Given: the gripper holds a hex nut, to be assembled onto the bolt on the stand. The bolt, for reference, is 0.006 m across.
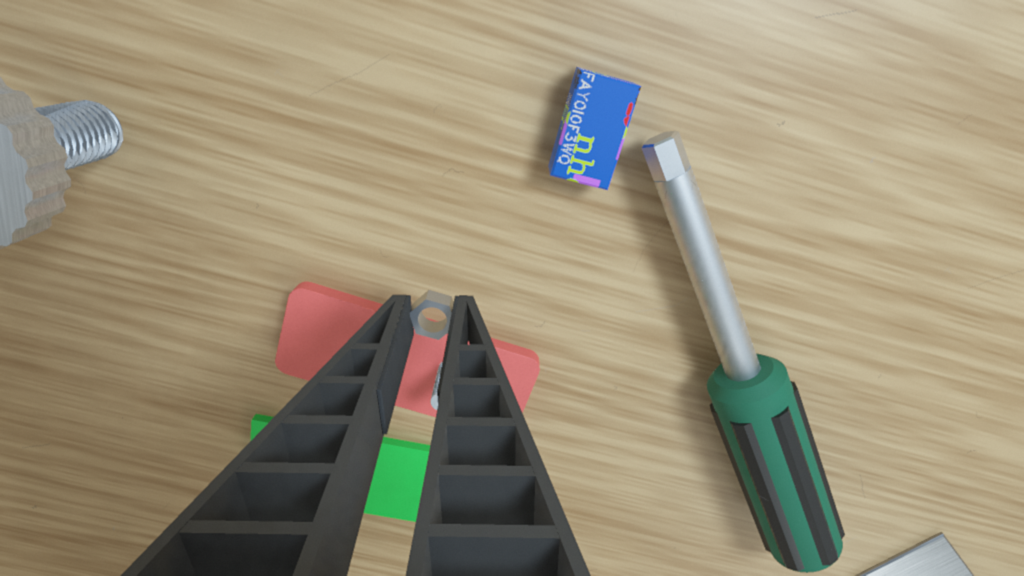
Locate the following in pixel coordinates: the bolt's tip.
[440, 402]
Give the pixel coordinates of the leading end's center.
[435, 309]
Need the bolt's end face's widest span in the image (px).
20 px
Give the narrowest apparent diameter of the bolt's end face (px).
17 px
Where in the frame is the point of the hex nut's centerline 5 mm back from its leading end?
[432, 319]
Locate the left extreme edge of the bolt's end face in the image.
[430, 400]
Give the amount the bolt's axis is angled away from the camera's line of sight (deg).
34°
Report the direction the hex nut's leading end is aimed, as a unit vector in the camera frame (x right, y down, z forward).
[0.02, -0.45, 0.89]
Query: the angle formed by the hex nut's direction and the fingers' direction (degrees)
3°
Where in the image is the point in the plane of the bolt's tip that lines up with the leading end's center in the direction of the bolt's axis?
[442, 285]
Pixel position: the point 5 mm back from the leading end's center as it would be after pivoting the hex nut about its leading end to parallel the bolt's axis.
[432, 318]
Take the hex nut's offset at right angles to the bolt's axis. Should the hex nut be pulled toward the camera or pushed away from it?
pushed
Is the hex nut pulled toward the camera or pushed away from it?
pulled
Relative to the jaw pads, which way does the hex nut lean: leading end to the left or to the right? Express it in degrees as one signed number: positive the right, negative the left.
0
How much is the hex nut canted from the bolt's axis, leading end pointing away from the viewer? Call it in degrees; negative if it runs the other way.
-4
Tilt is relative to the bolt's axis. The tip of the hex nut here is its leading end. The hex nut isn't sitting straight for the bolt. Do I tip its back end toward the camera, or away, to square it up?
Toward
